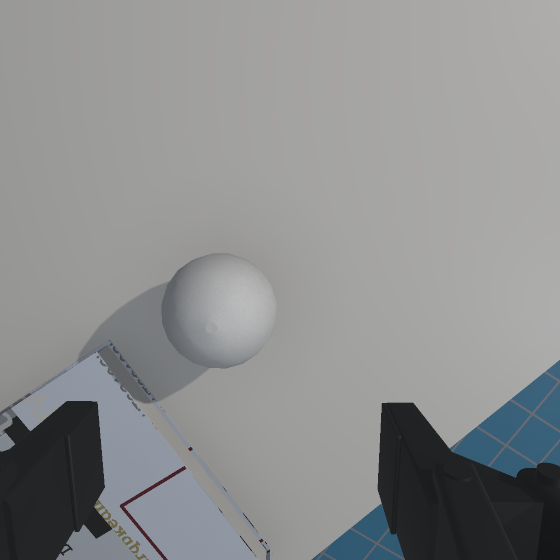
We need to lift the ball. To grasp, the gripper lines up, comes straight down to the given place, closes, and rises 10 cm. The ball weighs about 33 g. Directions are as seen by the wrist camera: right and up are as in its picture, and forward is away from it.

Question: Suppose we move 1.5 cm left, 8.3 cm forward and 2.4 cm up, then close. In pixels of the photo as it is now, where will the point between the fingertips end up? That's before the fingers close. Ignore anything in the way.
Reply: [220, 313]

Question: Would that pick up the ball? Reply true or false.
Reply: true

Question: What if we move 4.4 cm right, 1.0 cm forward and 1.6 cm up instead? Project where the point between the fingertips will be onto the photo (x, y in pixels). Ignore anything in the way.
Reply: [418, 369]

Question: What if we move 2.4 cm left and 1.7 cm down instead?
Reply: [134, 522]
